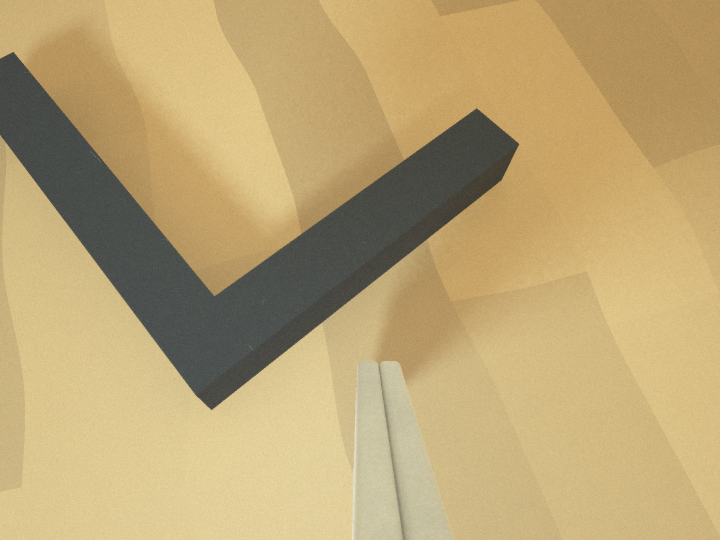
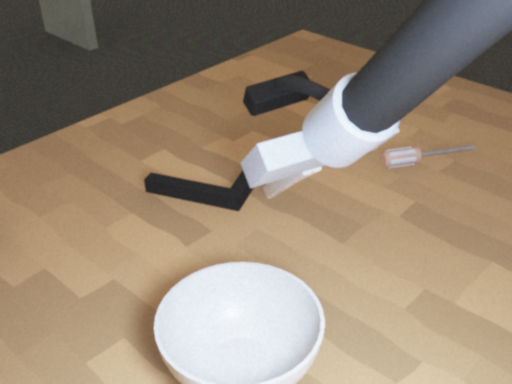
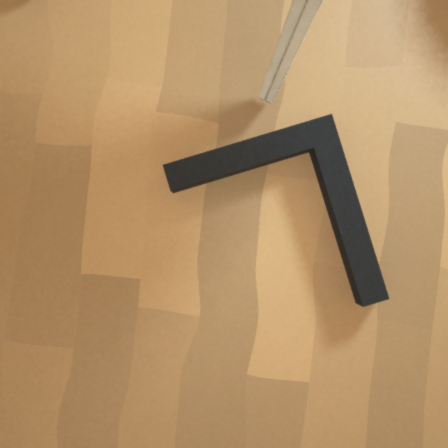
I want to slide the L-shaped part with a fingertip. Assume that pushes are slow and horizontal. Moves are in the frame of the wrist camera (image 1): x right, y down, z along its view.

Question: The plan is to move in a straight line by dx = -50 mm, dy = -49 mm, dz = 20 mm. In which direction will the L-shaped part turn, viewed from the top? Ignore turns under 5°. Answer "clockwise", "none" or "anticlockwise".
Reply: none
